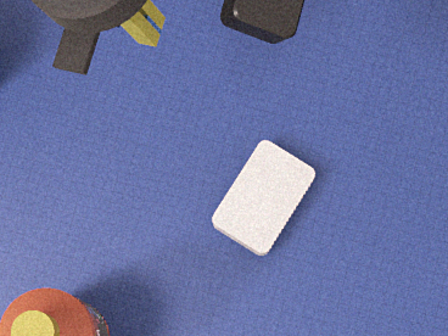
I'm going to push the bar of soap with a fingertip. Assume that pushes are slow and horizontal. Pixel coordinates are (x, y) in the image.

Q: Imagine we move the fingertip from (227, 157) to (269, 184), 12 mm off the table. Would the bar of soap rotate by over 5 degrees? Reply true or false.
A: true
